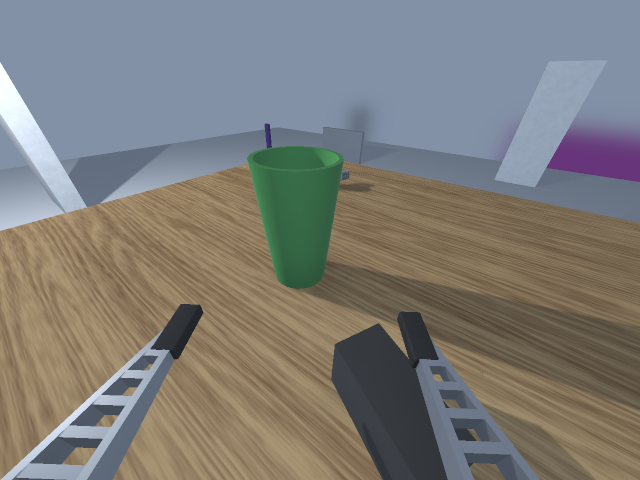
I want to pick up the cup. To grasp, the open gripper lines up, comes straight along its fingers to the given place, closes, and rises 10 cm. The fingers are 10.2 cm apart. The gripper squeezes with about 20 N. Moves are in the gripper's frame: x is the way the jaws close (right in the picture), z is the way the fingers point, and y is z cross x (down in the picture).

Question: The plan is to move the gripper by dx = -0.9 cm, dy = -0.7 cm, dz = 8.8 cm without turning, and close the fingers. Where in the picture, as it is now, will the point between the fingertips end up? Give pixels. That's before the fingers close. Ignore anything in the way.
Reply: (299, 218)

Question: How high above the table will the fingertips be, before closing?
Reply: 6.0 cm

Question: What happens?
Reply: It's held firmly, and lifts cleanly.
